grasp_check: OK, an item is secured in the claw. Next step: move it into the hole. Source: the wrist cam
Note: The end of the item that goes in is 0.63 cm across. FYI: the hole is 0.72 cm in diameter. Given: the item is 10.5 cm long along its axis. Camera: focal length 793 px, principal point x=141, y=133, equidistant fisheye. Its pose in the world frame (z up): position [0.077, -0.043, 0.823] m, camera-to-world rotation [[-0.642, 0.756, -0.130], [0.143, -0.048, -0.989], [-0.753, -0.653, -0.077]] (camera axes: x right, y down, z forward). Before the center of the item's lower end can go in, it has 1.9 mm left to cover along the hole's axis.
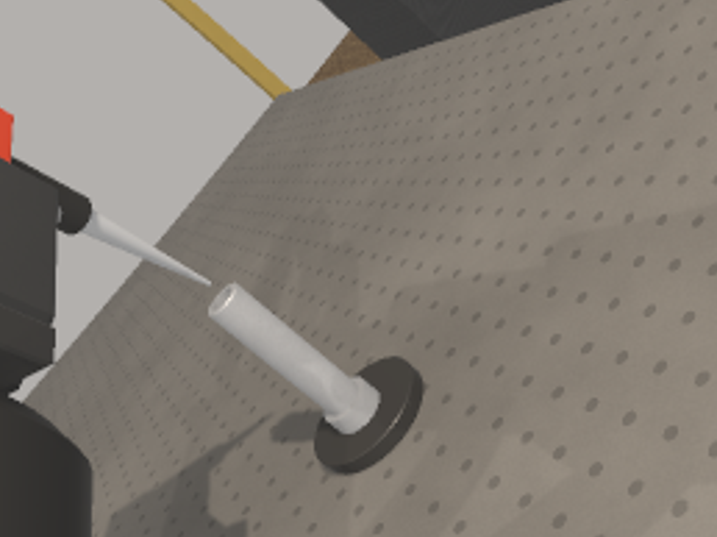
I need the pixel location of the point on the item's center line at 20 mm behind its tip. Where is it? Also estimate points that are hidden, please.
x=155, y=256
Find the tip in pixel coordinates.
x=209, y=283
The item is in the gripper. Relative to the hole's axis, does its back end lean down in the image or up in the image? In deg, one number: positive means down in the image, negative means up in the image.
10
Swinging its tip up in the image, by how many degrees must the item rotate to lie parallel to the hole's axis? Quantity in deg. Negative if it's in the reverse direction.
-10
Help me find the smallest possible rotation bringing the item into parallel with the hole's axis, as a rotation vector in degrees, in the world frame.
[25, -11, 0]
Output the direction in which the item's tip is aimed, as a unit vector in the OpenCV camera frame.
[0.73, 0.45, 0.51]
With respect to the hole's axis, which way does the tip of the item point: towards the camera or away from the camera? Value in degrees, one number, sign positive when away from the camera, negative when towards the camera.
26
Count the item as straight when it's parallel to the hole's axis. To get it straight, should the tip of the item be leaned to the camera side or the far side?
Lean it 26° to the camera side.
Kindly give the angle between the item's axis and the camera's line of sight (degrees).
50
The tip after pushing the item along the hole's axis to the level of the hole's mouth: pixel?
x=215, y=288
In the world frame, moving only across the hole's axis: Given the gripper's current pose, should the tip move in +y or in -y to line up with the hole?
+y
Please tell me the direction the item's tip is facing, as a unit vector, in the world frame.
[-0.19, -0.42, -0.89]
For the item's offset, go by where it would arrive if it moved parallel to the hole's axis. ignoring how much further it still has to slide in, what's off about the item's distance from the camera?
it's too far
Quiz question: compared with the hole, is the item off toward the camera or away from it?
Away from it
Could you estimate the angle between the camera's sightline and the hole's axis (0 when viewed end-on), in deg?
73
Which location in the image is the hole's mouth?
x=221, y=298
